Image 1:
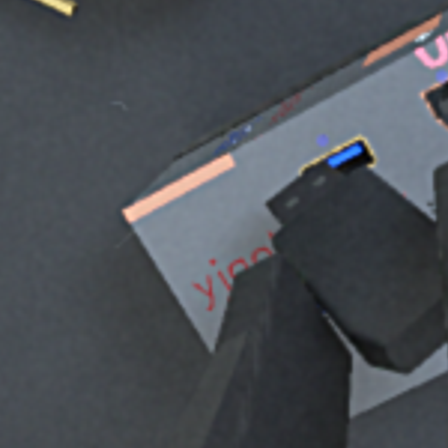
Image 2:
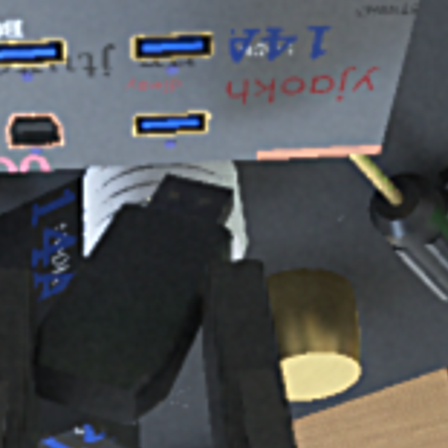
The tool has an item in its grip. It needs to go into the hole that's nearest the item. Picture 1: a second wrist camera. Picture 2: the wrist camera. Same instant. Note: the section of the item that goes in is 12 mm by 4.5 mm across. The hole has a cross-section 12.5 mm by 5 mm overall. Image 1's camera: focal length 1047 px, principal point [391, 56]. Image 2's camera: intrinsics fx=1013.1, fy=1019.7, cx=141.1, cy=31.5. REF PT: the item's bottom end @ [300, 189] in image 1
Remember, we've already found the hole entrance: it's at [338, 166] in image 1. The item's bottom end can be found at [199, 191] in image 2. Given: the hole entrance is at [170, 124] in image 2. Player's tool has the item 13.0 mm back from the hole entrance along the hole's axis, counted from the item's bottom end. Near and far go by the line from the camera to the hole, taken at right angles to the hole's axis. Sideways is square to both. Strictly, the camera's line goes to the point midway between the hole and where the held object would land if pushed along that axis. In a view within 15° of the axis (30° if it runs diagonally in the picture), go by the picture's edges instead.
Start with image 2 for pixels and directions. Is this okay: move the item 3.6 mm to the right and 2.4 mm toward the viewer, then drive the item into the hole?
No. That move goes the wrong way. Tilt the item's rear end 22° to the right and 22° away from the viewer, pivoting on its leading end. Move the item 3.6 mm to the left and 2.4 mm toward the viewer. Then slide it straight in.
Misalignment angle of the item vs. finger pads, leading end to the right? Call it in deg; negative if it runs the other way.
23
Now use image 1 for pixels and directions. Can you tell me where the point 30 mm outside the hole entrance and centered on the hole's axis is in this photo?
[308, 225]
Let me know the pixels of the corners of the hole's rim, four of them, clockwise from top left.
[300, 170], [361, 137], [376, 161], [315, 194]
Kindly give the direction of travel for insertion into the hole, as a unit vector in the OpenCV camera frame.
[0.09, -0.19, 0.98]
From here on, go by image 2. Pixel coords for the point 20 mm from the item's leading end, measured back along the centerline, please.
[158, 262]
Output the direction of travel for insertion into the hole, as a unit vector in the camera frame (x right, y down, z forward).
[-0.06, -0.71, 0.70]
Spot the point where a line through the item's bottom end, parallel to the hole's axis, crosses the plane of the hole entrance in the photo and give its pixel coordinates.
[192, 130]
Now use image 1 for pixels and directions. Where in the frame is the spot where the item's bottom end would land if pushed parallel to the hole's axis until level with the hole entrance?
[313, 166]
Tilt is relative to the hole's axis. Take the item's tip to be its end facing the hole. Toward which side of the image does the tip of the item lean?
Left
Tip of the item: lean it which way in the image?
Right
